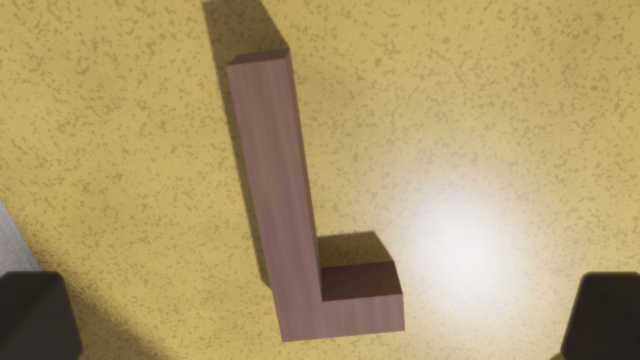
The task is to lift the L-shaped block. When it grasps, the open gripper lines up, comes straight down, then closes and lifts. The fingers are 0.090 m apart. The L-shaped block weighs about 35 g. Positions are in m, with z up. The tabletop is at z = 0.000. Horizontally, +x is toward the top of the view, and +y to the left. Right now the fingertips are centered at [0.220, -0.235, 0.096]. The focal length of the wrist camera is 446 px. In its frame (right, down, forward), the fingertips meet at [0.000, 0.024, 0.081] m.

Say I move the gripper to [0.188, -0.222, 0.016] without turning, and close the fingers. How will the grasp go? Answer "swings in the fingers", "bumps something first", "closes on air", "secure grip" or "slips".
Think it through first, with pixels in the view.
Open fingertips: [166, 236] and [407, 236]
Their height above the table: 0.016 m
Way in: clear.
The fingers overlap it by 0.006 m from their tips.
Width at the pads: 0.020 m
Once gripped, the pads press on it head-on.
Weight: about 35 g
Center of mass: [303, 228], 0.005 m horizontally from the middle of where it's gripped
The pads can hold that.
Answer: secure grip

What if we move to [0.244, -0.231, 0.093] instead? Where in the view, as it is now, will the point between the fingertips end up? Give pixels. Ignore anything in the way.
[301, 190]

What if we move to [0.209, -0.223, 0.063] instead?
[275, 262]

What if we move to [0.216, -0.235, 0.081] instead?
[322, 283]

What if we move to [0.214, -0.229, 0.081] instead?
[292, 292]
